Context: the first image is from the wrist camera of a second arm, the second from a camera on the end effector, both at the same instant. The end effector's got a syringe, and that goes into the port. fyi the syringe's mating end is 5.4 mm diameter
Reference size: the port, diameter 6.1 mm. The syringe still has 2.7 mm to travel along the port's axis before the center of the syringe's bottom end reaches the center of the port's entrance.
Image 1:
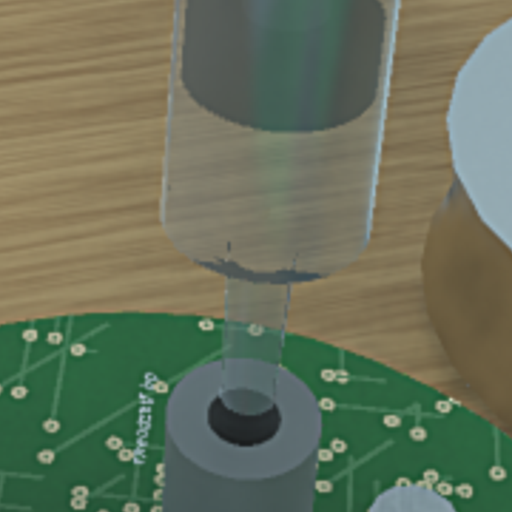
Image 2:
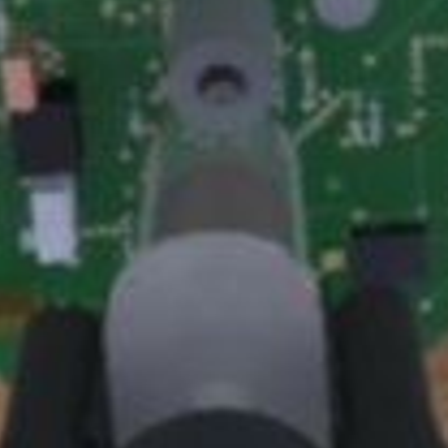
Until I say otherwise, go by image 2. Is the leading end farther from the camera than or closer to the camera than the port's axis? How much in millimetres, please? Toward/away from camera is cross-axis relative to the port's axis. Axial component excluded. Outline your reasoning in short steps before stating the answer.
Image 2: leading end at (222,100), port at (221,86)
Image 1: leading end at (247,397), port at (243,417)
Let g be the gap along the axis, d the offset away from image 2's camera, and s the offset to the right in image 2
s ≈ 0.2 mm
In image 2 it looks 1.6 mm out along the axis: 0.54 g + 0.84 d = 1.6
In image 1 it looks 1.6 mm out along the axis: 0.65 g - 0.76 d - 0.07 s = 1.6
Solving: g = 2.7 mm, d = 0.2 mm
=> farther, 0.2 mm
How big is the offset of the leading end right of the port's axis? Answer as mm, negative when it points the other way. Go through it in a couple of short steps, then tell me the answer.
Leading end at (222,100), port at (221,86)
Gap along the axis ≈ 2.7 mm
Pushed straight in, it lands at (223,87)
Its miss has a component of 1.5 px right
Scale that way ≈ 8.59 px/mm
Offset = 1.5 / 8.59 = 0.2 mm
=> +0.2
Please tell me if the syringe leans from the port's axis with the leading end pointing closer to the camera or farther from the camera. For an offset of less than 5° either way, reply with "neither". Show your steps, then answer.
If it were straight, the syringe would be seen about 33° from end-on
It's seen about 24° from end-on
Its rear end leans 33 - 24 = 9° closer to the camera, so its leading end points farther from the camera
=> farther
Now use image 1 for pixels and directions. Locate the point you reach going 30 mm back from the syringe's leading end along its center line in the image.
(278,86)
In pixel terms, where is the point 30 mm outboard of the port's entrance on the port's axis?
(264,148)
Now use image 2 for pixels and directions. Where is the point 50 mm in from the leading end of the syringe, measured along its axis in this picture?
(221,332)
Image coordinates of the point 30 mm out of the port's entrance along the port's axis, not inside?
(219,247)
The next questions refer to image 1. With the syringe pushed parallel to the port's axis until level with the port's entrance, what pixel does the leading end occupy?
(245,418)
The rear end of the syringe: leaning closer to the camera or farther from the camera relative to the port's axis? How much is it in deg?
farther, 9°
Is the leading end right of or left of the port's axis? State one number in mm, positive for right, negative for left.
+0.2
